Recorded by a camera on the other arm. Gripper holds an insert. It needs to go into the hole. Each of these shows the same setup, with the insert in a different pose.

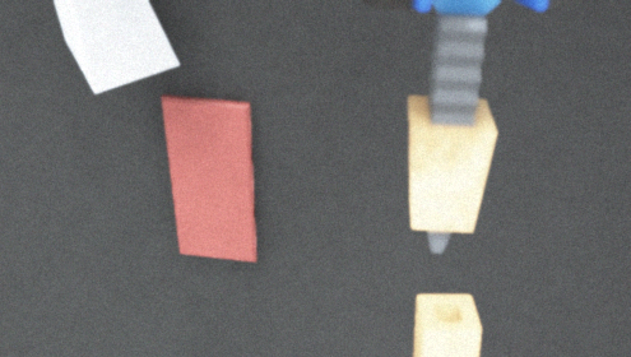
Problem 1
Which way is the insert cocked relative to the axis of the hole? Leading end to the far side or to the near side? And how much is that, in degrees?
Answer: far side, 0.6°
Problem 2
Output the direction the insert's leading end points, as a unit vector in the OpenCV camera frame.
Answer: [-0.04, 0.88, 0.48]

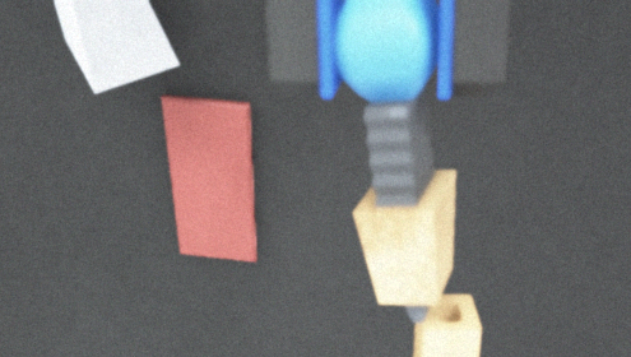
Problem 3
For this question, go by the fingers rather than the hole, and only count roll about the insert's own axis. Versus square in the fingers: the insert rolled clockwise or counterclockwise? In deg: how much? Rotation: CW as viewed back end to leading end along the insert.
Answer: clockwise, 9.0°
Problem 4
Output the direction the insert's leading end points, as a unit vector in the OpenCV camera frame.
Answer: [0.14, 0.88, 0.45]

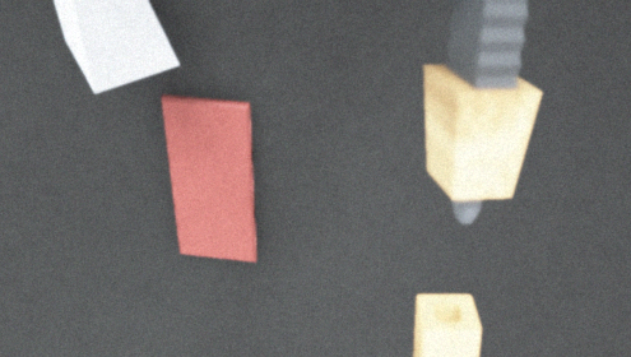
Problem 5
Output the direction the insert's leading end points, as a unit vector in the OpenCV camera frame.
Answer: [-0.04, 0.89, 0.46]

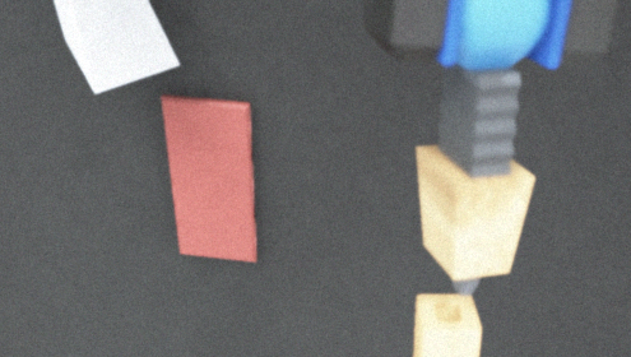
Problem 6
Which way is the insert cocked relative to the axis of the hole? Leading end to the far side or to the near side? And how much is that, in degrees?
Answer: far side, 1.5°
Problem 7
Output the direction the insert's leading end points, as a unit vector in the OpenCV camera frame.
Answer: [0.00, 0.87, 0.49]

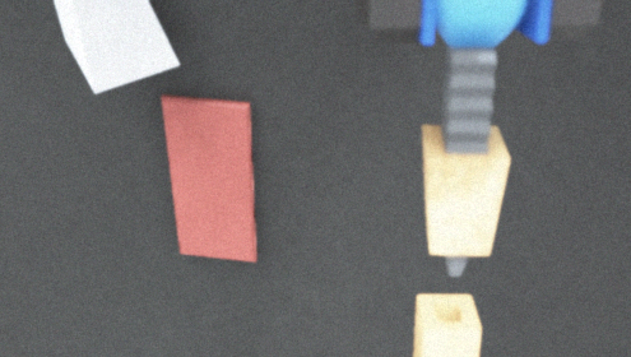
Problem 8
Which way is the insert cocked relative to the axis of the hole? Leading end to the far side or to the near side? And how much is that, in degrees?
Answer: near side, 0.3°
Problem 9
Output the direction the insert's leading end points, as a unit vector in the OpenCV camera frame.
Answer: [0.00, 0.89, 0.46]
